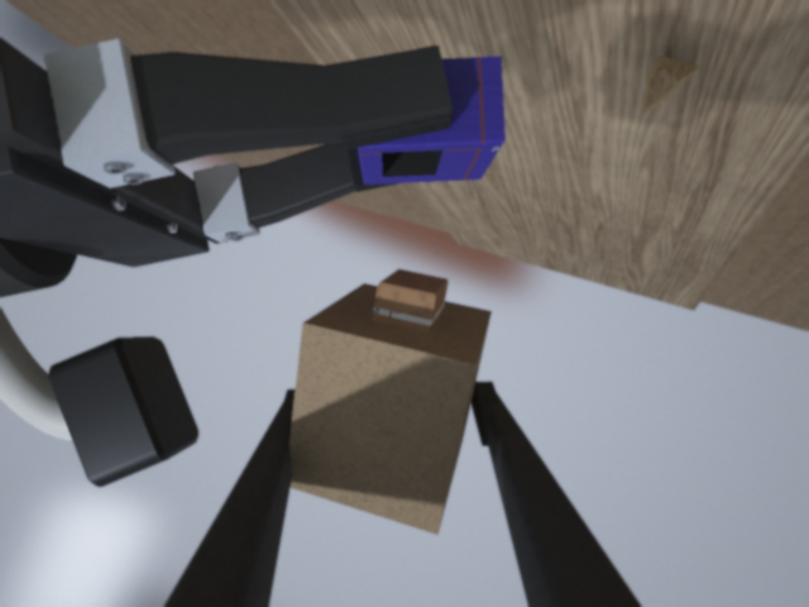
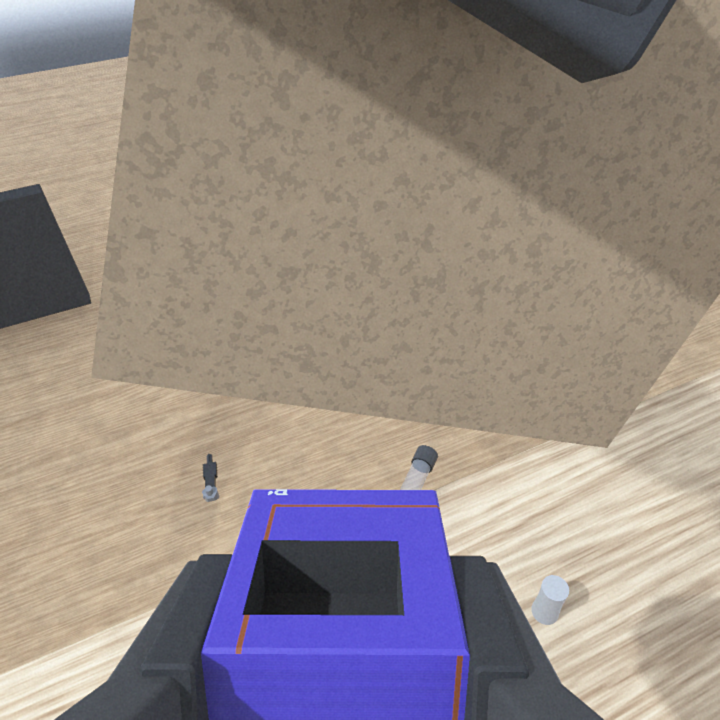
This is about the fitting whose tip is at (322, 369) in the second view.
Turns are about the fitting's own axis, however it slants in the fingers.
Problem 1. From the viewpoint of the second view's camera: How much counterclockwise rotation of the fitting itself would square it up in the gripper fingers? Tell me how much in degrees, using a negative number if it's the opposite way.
-16
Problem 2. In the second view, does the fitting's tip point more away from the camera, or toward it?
Away
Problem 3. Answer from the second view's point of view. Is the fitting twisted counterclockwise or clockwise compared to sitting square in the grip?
Counterclockwise
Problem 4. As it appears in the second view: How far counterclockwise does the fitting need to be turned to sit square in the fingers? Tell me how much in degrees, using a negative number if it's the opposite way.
-16
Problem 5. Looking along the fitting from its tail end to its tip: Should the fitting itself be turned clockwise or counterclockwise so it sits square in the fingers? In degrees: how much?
Clockwise, 16°
